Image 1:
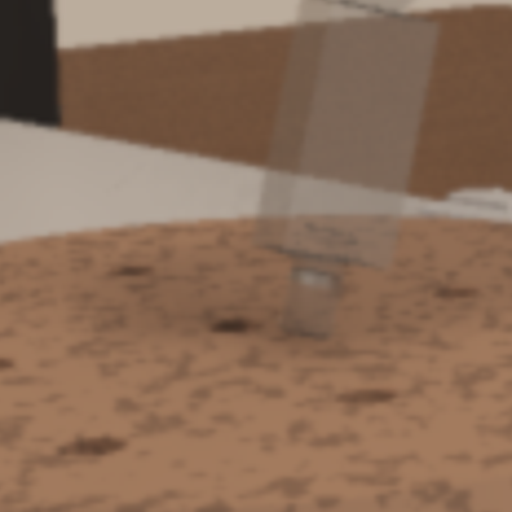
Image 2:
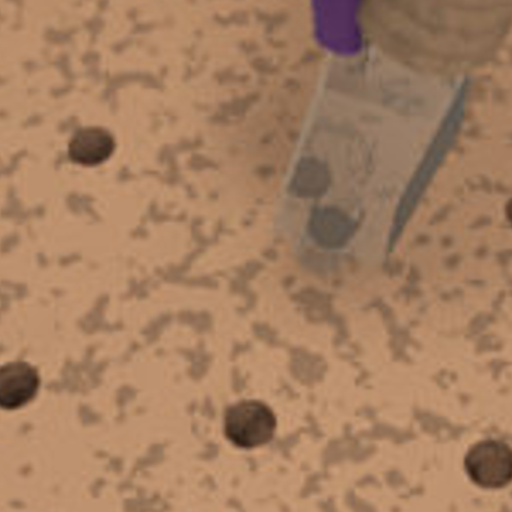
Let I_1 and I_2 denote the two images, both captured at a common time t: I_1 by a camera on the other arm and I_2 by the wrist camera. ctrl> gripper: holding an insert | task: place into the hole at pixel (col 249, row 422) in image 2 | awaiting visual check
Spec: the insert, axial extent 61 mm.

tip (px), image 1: (305, 334)
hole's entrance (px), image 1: (364, 394)
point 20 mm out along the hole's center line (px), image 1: (359, 200)
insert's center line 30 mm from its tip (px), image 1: (359, 66)
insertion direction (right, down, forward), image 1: [-0.01, 0.98, 0.19]
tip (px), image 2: (317, 255)
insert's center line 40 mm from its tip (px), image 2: (410, 53)
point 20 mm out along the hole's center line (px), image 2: (225, 351)
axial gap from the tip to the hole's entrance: 1 mm
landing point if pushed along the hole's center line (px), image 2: (318, 258)
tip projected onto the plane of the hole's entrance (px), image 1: (305, 342)
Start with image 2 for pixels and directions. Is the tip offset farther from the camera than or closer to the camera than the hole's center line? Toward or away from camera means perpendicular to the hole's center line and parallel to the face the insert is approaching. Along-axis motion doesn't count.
farther
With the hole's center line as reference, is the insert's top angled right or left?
right
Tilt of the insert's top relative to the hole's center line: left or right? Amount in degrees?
right, 15°
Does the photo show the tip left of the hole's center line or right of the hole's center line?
right
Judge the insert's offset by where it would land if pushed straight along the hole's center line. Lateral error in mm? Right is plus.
12 mm
